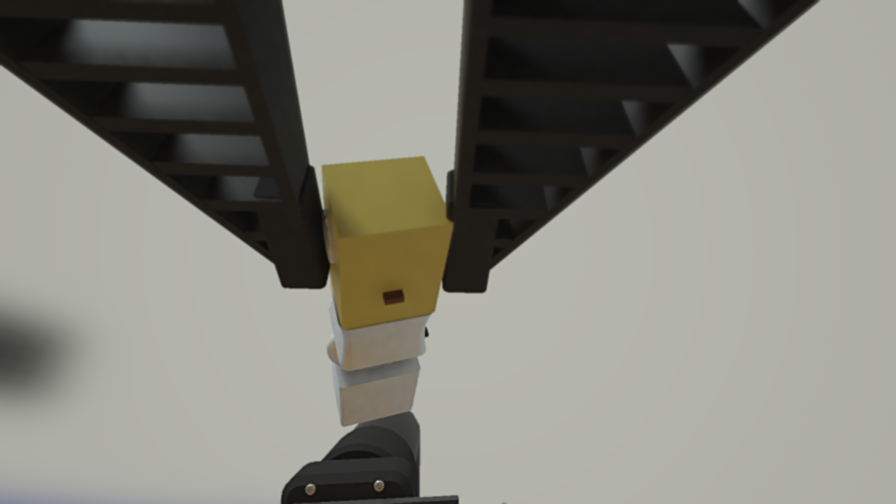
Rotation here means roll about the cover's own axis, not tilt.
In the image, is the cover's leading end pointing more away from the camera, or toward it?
away

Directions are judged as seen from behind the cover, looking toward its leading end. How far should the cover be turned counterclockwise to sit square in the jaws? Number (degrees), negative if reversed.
-18.0
